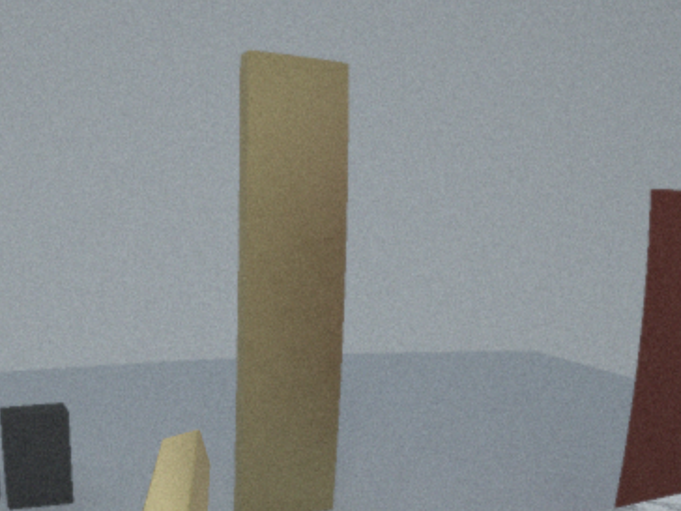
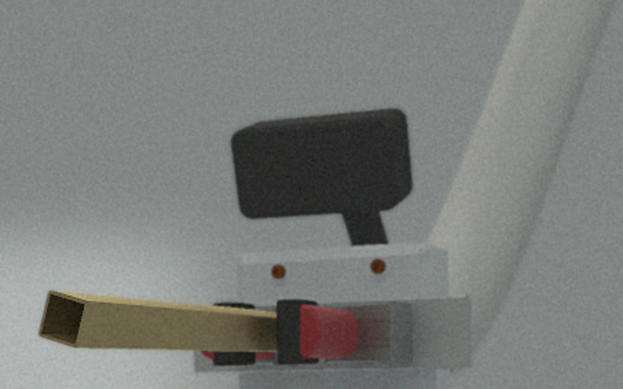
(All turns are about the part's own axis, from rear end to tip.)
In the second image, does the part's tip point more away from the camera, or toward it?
toward
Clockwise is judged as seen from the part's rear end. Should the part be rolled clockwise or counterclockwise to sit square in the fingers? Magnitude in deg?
clockwise, 16.9°
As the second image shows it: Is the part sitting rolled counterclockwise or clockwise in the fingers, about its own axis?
clockwise
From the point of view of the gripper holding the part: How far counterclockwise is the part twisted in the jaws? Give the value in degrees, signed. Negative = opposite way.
16.9
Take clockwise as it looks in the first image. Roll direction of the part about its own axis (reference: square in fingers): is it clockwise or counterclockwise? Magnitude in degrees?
counterclockwise, 16.9°
